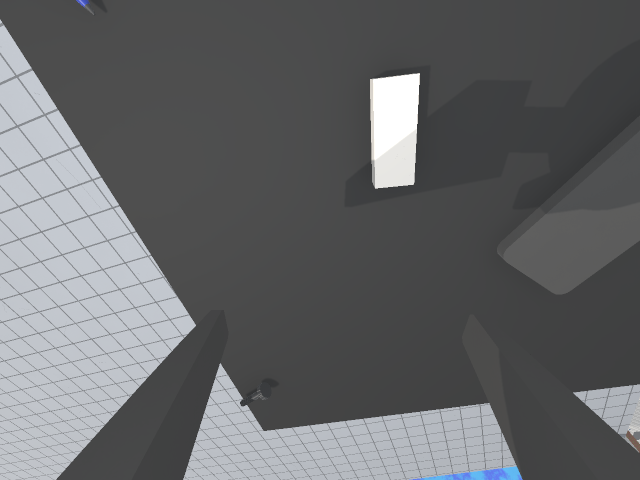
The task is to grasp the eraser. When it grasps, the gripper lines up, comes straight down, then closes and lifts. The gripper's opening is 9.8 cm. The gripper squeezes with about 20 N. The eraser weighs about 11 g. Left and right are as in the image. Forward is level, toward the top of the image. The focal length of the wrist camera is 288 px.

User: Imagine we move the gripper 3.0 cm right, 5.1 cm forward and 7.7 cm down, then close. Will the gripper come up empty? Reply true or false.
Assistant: false

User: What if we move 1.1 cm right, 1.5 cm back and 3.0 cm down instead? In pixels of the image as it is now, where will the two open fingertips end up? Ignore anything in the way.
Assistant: [269, 299] and [455, 302]

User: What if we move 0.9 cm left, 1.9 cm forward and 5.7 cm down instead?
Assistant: [234, 219] and [412, 221]
